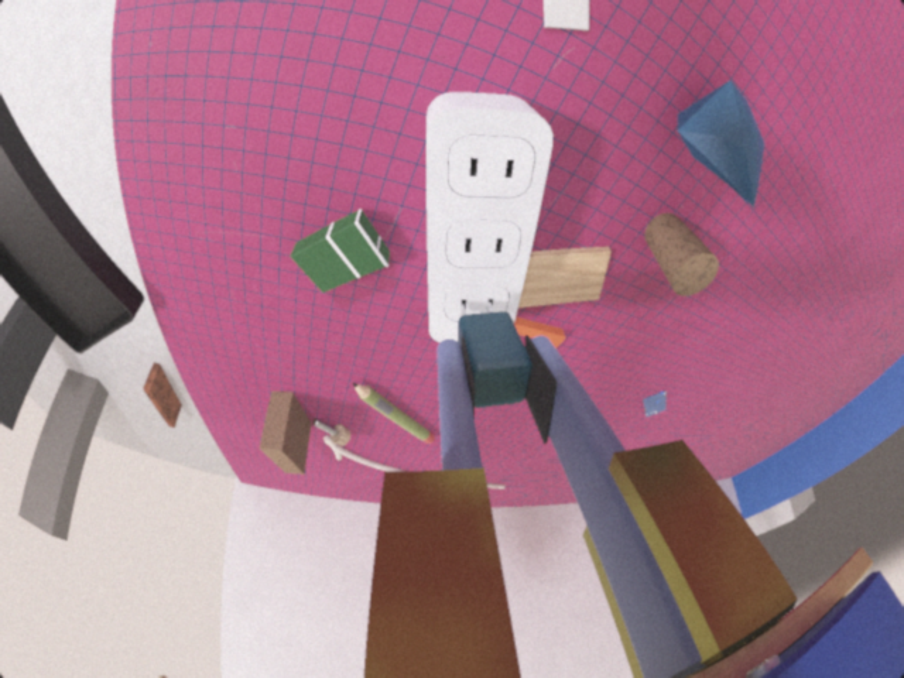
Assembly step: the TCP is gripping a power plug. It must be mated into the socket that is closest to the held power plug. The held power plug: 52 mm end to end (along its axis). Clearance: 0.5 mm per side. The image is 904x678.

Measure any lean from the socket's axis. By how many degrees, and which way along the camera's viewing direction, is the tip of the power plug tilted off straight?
12° away from the camera
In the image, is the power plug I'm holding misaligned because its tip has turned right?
No
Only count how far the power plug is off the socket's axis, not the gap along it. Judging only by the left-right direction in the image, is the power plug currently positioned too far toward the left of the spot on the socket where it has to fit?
Yes
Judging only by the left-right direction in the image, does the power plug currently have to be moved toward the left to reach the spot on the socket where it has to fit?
No
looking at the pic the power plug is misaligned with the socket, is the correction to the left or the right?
to the right
